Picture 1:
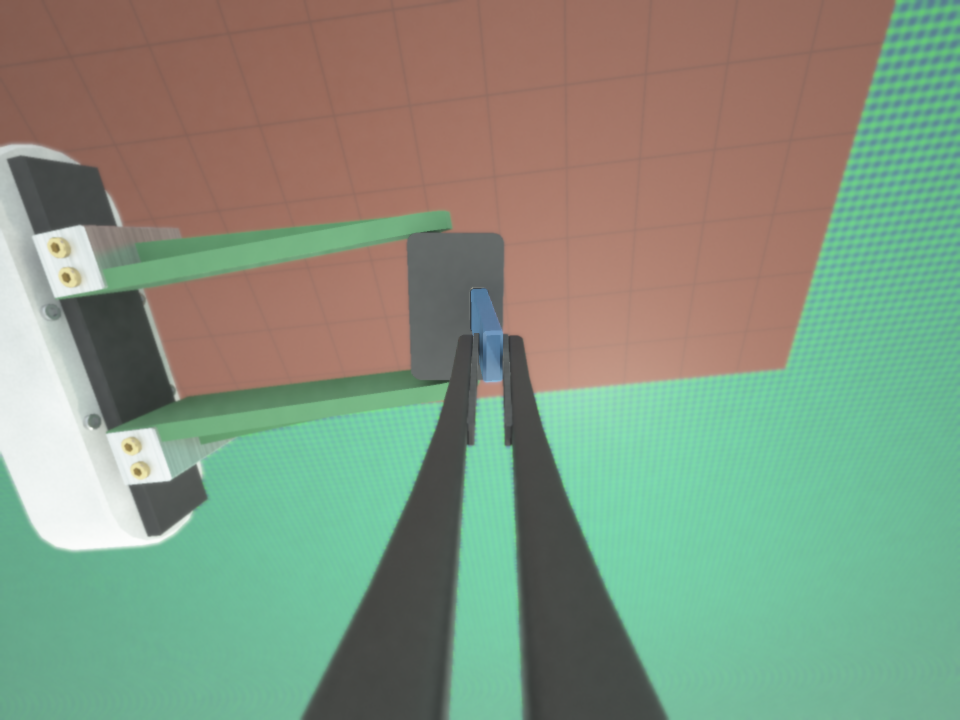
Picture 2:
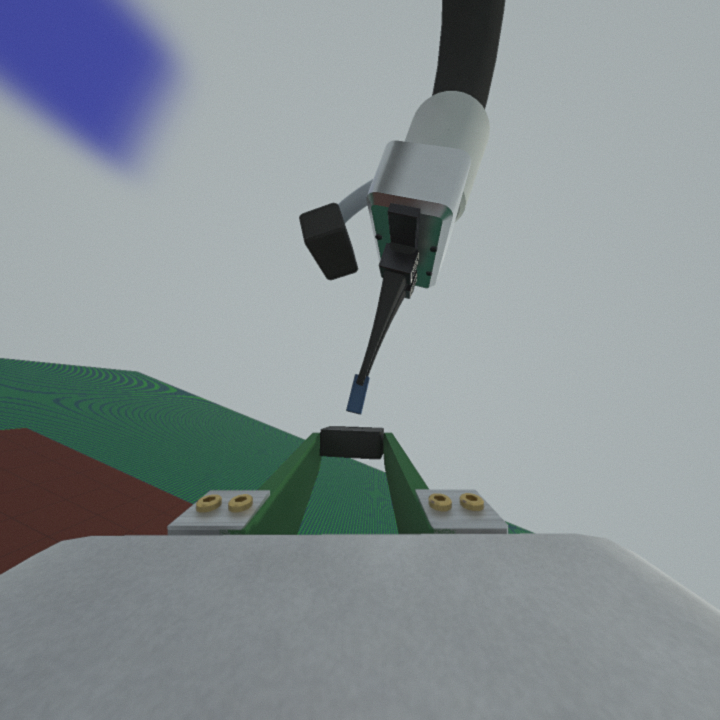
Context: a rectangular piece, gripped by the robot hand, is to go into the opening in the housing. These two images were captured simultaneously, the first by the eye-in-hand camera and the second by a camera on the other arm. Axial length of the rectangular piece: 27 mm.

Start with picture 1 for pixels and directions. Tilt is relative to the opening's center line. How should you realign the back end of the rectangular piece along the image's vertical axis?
Tilt it up
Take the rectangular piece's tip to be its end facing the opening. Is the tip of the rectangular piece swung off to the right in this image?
No.
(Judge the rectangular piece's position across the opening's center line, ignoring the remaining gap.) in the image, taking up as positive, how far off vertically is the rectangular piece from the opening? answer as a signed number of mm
+2 mm
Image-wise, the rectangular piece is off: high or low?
High
